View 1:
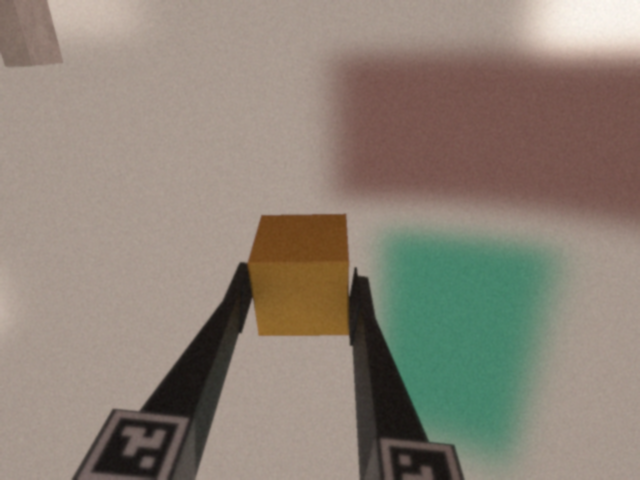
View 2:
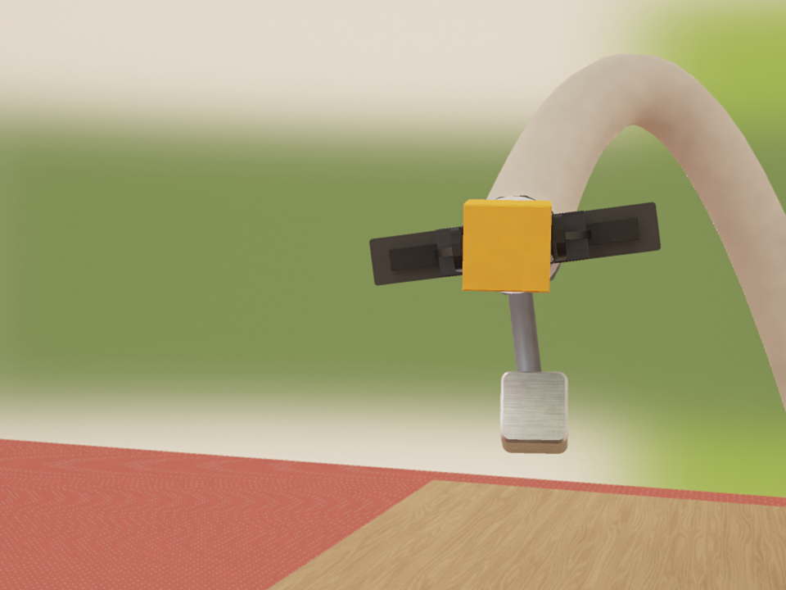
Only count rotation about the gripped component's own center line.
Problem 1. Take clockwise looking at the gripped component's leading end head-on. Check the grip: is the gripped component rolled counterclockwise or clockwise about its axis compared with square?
Clockwise
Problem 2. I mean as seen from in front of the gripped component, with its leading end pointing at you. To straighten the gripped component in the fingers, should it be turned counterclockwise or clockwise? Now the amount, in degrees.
Counterclockwise, 8°
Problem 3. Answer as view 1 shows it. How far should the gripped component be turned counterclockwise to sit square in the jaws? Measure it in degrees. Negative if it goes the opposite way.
-8
